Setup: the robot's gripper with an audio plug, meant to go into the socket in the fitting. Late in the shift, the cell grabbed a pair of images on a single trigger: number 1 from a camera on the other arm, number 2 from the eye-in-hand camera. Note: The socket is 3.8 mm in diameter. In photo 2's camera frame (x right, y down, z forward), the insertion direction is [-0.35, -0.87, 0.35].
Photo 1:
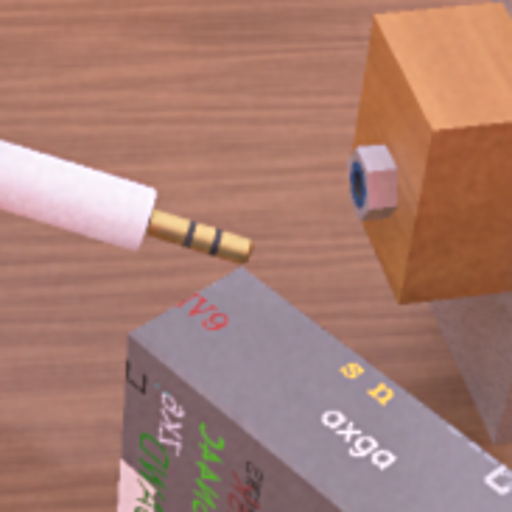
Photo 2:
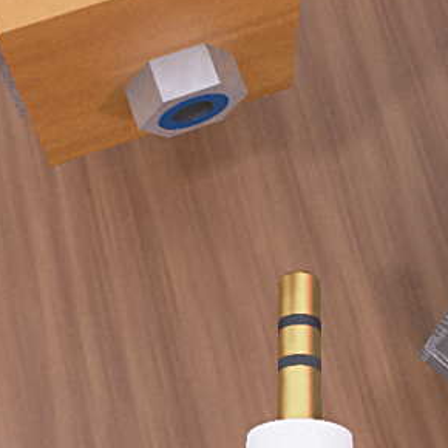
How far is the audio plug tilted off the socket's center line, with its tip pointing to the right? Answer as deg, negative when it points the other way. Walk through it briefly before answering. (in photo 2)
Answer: Tip at (299, 276)
10 mm back along its center line: (299, 389)
If it were straight, that would be at (342, 389)
The difference has a component of 40.4 px to the left
At about 12.4 px/mm, that's 40.4 / 12.4 = 3.3 mm
Its back end leans asin(3.3 / 10) = 19° that way, so its tip points to the right
Final answer: 19
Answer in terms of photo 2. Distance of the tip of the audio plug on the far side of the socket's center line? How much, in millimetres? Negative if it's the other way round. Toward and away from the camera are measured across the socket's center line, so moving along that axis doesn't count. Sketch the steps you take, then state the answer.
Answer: Photo 2: tip at (299, 276), socket at (193, 111)
Photo 1: tip at (249, 253), socket at (358, 184)
Let g be the gap along the axis, d the offset away from photo 2's camera, and s the offset to the right in photo 2
s ≈ 3.4 mm
In photo 2 it looks 16.2 mm out along the axis: 0.94 g + 0.35 d - 0.01 s = 16.2
In photo 1 it looks 7.2 mm across the axis (down is positive): 0.81 d + 0.58 s = 7.2
Solving: g = 14.9 mm, d = 6.5 mm
Final answer: 6.5
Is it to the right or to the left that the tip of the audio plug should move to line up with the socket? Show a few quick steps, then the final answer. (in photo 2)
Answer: Tip at (299, 276), socket at (193, 111)
Gap along the axis ≈ 15.0 mm
Pushed straight in, it lands at (240, 121)
Its miss has a component of 40.1 px to the right
Scale that way ≈ 11.63 px/mm
Offset = 40.1 / 11.63 = 3.4 mm
Final answer: left
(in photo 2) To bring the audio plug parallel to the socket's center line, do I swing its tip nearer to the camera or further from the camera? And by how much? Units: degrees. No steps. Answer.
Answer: nearer, 16°
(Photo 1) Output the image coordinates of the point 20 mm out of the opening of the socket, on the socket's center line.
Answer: (207, 202)
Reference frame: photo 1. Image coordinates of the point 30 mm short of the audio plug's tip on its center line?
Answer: (26, 183)
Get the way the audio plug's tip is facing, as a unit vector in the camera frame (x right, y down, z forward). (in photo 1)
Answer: [0.95, 0.30, 0.06]
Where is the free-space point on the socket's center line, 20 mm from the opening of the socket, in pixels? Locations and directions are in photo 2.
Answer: (276, 335)
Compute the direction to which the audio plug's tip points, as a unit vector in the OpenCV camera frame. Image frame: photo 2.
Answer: [0.00, -0.81, 0.59]
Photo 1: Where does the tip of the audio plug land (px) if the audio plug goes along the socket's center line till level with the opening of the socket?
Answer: (361, 240)
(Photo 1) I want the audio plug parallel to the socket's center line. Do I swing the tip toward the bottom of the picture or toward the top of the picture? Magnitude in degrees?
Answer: up, 24°
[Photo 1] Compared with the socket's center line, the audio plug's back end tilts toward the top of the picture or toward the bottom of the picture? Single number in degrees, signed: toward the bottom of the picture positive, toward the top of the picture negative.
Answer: -24
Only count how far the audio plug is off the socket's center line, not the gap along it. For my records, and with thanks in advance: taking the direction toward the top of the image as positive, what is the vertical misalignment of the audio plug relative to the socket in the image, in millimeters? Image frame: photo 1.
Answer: -7.2 mm
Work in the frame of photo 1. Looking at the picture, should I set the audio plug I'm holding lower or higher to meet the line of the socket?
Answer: higher
